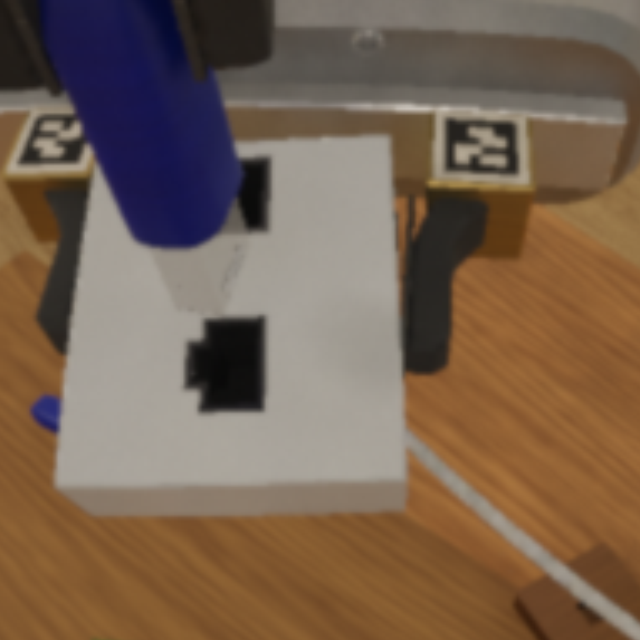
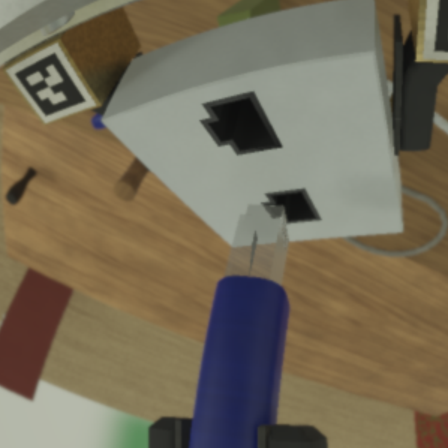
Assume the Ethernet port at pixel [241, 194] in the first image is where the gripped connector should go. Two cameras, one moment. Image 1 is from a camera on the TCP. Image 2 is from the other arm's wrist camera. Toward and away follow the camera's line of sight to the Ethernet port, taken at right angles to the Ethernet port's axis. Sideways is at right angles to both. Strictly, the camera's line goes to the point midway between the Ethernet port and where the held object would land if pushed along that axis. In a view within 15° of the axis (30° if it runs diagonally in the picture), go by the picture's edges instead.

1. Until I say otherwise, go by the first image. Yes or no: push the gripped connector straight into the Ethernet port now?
No. Swing the gripped connector's back end 8° nearer to the camera, pivoting on its tip. Roll it 14° anticlockwise, as seen from its back end. Move the gripped connector 7 mm to the right and 17 mm further from the camera. Then push it straight in.
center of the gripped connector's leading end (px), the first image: (214, 277)
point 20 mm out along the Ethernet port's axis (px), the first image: (218, 108)
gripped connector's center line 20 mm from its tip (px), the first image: (175, 172)
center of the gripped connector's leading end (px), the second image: (270, 222)
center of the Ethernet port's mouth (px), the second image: (244, 126)
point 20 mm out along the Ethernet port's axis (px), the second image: (223, 236)
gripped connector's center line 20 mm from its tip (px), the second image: (250, 321)
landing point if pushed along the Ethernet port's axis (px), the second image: (274, 186)
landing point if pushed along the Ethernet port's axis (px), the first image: (224, 305)
